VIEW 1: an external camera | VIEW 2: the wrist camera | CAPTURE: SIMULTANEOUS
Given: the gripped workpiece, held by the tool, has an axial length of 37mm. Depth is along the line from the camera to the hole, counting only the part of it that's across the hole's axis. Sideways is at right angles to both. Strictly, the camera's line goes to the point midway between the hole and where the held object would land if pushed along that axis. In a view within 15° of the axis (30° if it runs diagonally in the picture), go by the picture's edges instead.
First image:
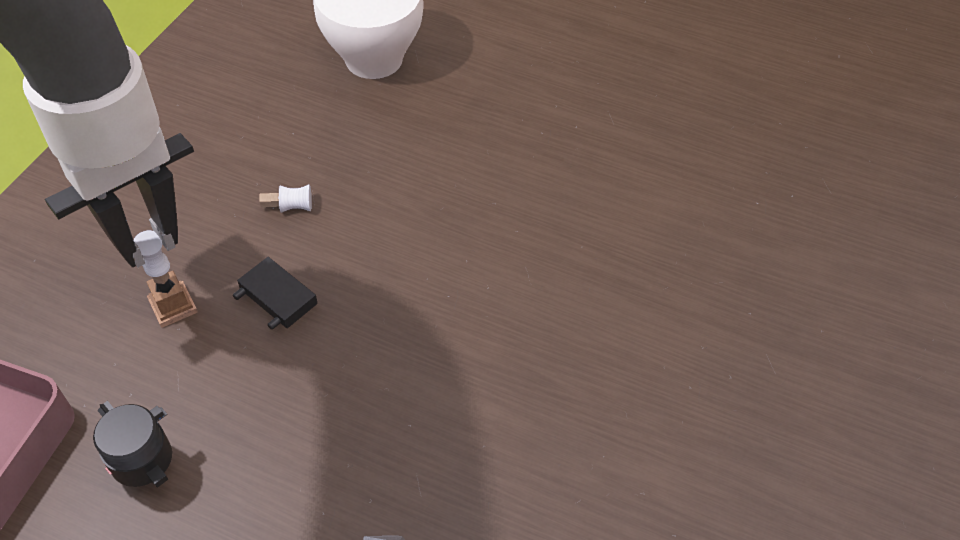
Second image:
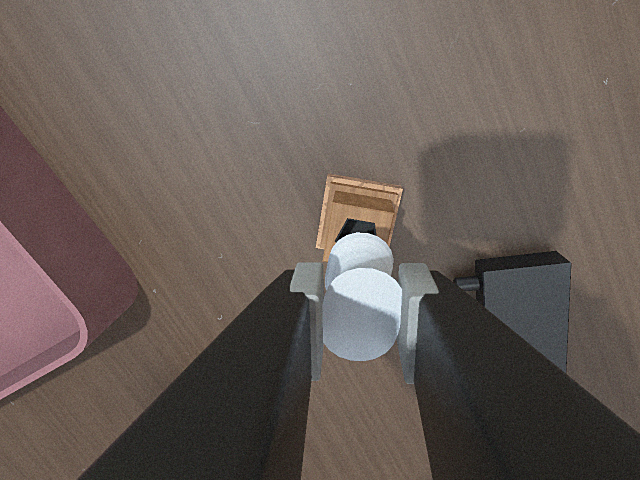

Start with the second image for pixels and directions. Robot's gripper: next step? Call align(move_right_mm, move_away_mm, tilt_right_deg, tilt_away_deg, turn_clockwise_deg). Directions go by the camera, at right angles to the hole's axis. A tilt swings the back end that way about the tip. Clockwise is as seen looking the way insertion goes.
align(0.1, -0.7, -1, 1, -1)
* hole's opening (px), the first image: (164, 285)
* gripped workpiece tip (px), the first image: (161, 278)
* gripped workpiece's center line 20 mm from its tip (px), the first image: (154, 259)
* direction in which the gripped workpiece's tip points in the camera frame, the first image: [-0.02, 0.62, 0.78]
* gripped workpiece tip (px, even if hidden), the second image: (357, 251)
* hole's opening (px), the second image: (357, 238)
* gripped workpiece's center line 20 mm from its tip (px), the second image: (359, 281)
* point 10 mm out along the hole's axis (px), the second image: (357, 250)
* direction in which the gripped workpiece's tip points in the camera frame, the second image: [0.07, -0.33, 0.94]
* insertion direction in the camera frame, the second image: [0.09, -0.35, 0.93]
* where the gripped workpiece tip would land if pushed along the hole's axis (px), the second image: (357, 240)
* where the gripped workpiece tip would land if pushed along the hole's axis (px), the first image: (164, 286)
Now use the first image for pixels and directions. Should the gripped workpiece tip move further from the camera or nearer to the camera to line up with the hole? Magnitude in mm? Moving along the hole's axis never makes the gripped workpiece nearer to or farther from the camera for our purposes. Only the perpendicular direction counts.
0.7 mm further
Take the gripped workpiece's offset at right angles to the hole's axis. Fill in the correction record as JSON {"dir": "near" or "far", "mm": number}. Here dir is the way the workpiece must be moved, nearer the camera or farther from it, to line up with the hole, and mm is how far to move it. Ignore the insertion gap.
{"dir": "far", "mm": 0.7}
